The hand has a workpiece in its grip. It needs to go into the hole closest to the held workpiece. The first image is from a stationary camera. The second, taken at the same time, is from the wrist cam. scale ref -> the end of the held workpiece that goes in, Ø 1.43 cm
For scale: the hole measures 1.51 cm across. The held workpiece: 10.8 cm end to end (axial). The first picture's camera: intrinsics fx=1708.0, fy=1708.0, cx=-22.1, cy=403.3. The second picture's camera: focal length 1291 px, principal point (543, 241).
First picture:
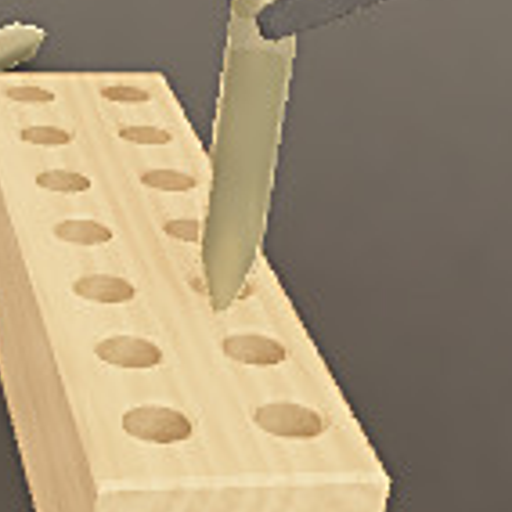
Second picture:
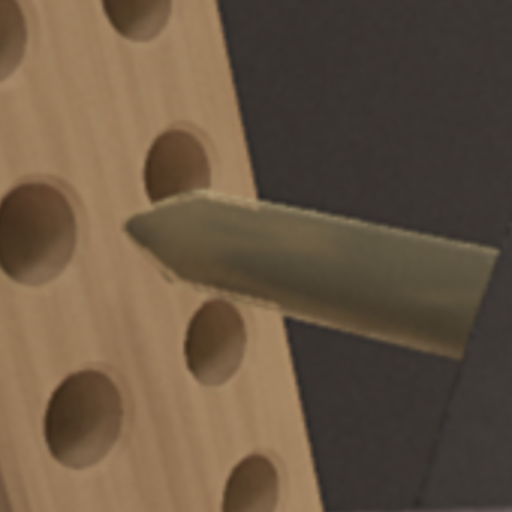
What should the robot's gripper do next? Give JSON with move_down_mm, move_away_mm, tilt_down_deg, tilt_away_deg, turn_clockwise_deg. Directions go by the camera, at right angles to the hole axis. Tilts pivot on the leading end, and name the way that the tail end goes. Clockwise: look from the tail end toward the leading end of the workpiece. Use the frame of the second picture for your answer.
{"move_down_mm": 1.9, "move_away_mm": -9.0, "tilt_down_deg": -8, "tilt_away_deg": 0, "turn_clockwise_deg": 0}
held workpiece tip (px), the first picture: (218, 313)
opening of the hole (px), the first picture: (253, 345)
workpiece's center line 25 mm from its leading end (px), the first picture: (235, 210)
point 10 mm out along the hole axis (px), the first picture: (260, 307)
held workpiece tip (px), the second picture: (129, 224)
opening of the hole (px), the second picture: (41, 234)
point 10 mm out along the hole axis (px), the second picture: (90, 236)
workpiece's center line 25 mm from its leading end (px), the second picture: (258, 254)
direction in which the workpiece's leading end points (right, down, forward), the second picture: [-0.86, -0.17, 0.48]
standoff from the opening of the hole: 8 mm
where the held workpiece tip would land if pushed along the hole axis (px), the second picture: (91, 223)
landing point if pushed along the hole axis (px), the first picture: (214, 342)
